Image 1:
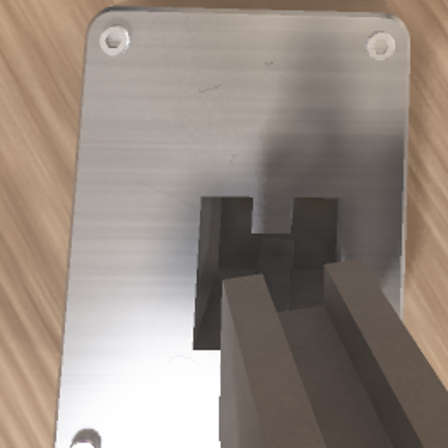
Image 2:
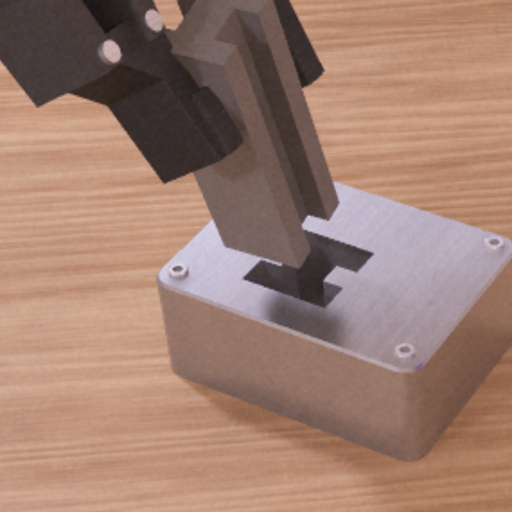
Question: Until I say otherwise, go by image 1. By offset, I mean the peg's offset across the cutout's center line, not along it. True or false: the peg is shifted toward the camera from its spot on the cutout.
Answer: False
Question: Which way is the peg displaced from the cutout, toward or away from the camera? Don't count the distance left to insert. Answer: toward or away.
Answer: away
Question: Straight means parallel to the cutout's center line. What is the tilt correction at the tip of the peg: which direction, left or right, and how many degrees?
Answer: Right, 15°
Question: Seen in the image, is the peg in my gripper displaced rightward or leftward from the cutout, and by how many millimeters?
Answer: Rightward, 5.0 mm
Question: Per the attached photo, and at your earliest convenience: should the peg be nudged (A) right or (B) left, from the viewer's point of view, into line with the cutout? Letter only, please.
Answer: B
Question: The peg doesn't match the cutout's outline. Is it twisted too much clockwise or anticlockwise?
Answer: anticlockwise
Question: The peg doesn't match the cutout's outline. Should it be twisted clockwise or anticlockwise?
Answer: clockwise
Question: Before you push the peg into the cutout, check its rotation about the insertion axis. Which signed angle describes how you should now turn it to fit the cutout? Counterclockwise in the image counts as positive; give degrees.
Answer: -2°
